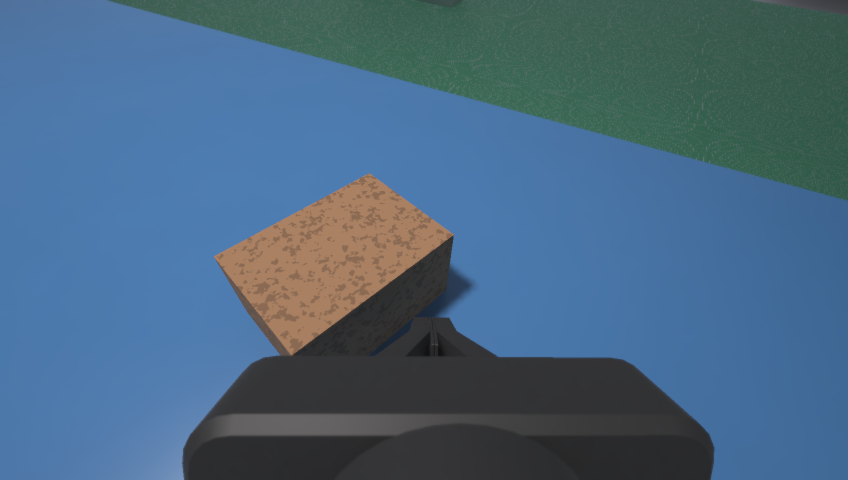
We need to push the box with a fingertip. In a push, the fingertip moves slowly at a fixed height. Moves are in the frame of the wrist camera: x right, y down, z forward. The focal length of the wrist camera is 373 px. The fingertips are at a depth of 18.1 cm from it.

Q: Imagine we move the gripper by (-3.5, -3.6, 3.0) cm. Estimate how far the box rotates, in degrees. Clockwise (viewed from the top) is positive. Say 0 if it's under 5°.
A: -18

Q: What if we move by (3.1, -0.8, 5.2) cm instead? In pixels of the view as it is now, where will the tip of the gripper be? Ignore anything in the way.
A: (478, 301)

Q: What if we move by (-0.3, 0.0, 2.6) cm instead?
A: (425, 324)

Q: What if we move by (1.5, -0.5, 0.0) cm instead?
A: (461, 326)

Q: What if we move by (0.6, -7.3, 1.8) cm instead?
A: (440, 190)
